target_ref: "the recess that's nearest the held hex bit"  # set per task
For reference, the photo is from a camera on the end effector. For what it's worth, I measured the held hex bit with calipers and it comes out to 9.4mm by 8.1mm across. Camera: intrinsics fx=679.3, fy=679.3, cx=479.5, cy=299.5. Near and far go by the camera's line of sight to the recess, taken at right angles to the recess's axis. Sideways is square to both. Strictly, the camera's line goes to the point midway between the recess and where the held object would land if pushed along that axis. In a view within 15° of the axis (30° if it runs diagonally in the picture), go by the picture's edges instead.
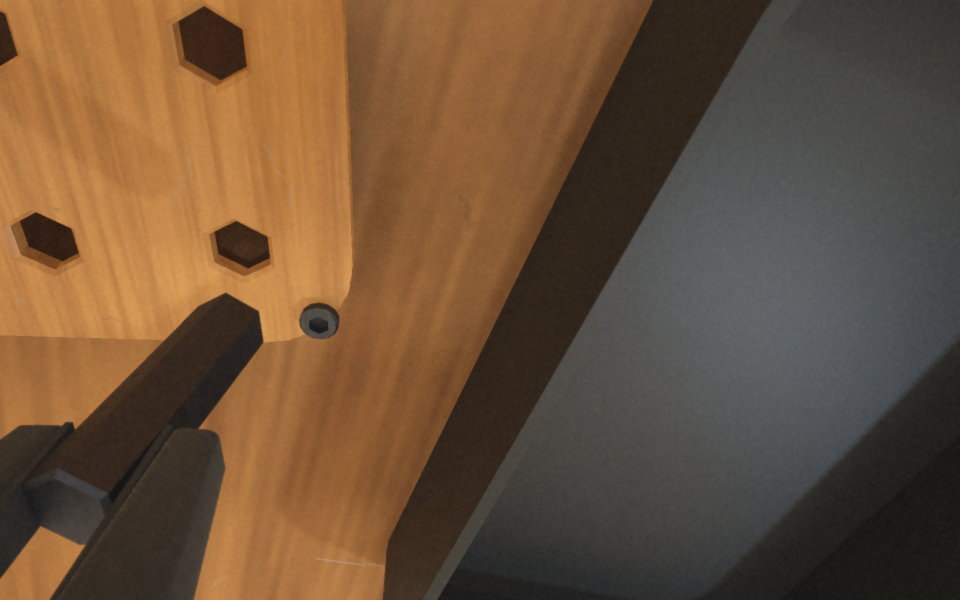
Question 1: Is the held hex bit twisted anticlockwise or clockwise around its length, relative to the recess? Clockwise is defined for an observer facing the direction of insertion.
anticlockwise

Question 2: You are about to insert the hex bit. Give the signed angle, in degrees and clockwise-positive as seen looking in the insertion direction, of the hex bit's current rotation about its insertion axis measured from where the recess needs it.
-3°

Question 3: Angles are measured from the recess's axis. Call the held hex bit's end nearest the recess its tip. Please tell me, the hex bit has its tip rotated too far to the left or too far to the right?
Too far to the right.

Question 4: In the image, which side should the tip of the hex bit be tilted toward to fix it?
Left

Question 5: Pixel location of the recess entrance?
[239, 251]

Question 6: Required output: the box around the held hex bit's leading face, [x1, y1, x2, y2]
[205, 296, 260, 346]

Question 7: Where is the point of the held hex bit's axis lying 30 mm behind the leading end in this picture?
[90, 486]

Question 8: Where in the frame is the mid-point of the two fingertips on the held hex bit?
[125, 444]

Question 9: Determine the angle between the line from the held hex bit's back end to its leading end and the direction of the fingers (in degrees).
7°

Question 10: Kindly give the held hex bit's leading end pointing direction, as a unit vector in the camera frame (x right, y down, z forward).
[0.12, -0.48, 0.87]

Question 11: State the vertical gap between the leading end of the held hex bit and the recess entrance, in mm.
17 mm

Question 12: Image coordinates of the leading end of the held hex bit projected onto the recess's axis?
[207, 320]
